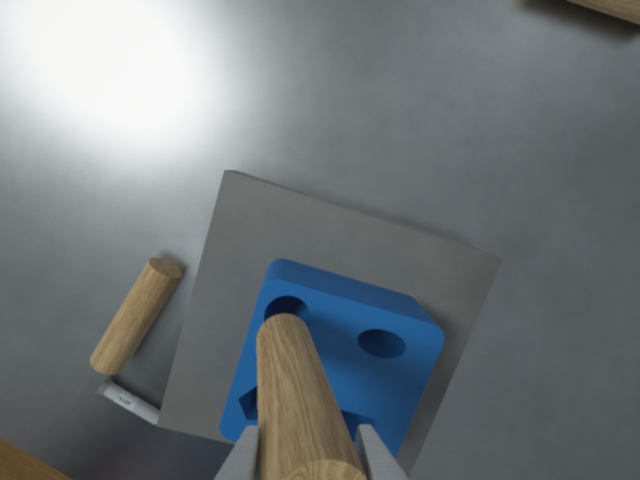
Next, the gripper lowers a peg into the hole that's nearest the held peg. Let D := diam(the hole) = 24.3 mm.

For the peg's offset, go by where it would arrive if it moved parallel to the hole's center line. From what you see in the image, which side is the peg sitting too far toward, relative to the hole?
The left

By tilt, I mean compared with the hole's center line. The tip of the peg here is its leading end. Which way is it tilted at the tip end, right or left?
left

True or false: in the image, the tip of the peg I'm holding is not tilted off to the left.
False

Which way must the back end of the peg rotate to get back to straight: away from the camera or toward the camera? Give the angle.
Away from the camera, 4°

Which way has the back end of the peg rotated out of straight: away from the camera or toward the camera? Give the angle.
Toward the camera, 4°

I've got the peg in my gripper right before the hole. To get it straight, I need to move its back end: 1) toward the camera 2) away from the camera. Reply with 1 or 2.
2
